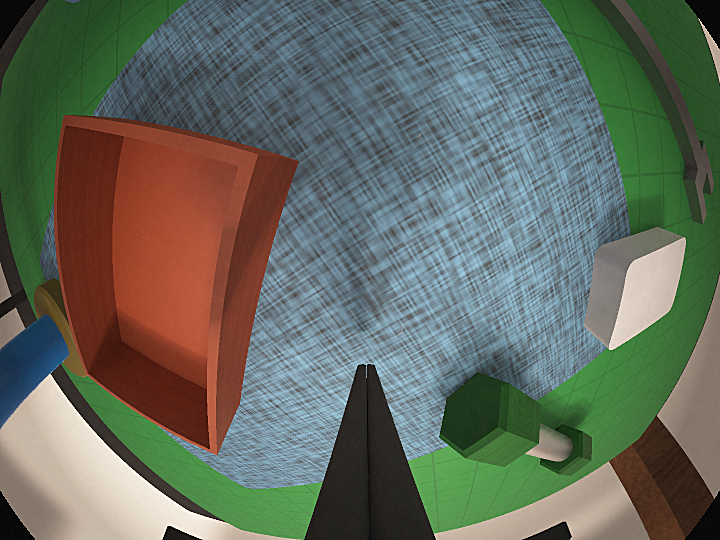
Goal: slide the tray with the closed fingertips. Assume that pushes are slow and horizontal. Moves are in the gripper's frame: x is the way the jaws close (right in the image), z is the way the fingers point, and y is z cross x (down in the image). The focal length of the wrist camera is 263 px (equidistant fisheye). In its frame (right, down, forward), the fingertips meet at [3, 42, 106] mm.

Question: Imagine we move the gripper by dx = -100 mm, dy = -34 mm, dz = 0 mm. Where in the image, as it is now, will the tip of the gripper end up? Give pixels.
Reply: [149, 292]

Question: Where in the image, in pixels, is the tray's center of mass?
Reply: [153, 290]

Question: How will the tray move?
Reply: It slides along with almost no turn.
